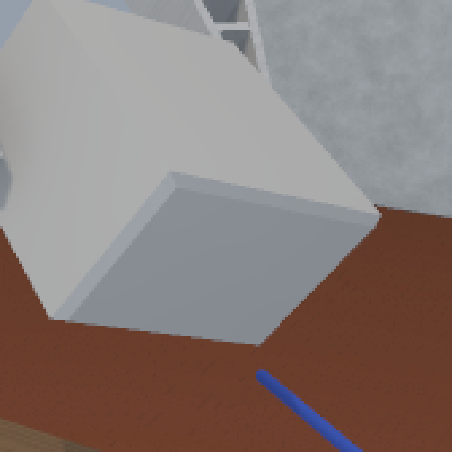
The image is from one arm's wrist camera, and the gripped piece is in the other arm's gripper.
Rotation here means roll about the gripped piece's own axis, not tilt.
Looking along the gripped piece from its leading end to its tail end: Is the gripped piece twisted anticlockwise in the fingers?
no
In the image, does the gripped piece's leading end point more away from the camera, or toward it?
toward
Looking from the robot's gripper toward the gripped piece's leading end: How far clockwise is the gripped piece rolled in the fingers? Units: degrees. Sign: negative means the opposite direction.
-18
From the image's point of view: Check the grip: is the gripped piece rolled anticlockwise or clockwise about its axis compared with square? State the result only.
clockwise
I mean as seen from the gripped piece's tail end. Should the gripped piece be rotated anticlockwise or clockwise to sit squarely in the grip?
clockwise
